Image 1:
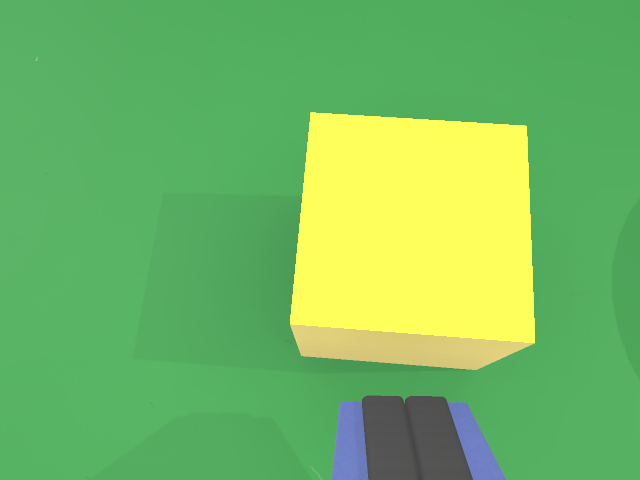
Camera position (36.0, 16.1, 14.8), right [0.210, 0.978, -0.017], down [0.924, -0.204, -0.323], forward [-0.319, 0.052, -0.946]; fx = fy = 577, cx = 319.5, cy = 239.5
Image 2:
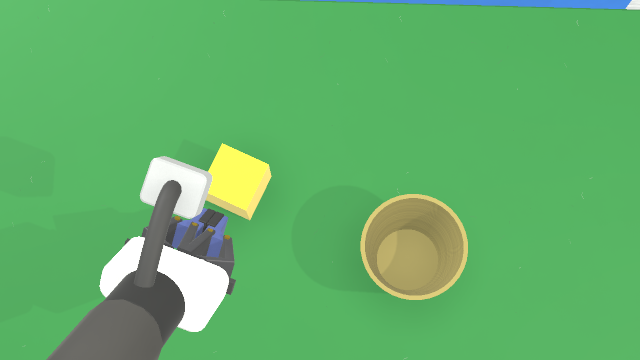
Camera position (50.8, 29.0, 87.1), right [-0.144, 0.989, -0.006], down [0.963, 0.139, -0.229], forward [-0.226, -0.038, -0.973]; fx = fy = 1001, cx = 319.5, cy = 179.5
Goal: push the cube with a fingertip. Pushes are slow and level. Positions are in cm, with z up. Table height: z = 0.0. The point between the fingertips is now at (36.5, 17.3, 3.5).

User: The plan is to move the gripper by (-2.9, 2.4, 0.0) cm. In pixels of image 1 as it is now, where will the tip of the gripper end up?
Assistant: (480, 279)

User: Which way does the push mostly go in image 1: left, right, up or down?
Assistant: up

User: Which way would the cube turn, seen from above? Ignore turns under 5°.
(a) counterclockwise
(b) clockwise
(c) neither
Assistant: a

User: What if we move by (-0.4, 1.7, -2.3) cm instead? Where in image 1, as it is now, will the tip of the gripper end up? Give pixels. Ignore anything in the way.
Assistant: (456, 416)
